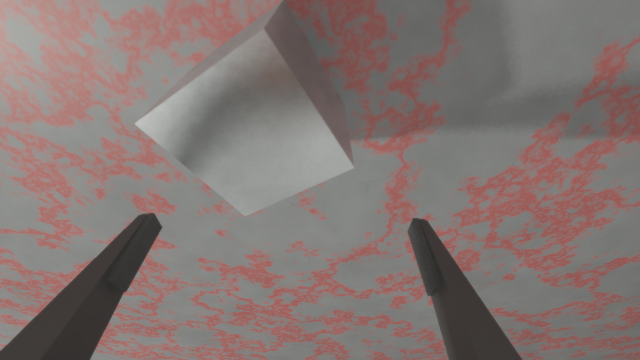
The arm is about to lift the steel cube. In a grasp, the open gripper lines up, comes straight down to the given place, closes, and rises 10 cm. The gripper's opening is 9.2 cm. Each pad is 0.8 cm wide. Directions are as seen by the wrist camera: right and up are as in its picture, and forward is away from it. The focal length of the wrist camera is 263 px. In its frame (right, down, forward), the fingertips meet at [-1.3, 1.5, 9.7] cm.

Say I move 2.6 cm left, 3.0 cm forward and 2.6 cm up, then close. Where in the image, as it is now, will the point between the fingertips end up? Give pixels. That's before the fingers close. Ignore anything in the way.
[239, 157]

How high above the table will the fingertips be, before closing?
1.4 cm

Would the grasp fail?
Yes.
